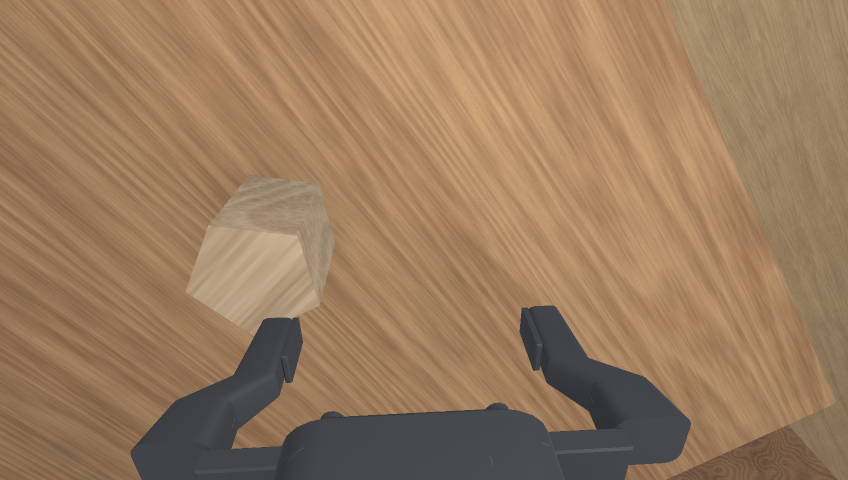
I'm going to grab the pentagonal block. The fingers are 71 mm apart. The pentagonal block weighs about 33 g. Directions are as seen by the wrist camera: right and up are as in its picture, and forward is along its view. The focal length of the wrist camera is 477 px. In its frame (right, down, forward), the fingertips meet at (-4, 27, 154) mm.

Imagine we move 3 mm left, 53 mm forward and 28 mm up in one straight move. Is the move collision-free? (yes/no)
no

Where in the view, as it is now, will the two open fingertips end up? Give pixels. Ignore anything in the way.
(326, 241) and (489, 235)

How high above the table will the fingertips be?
-7 mm
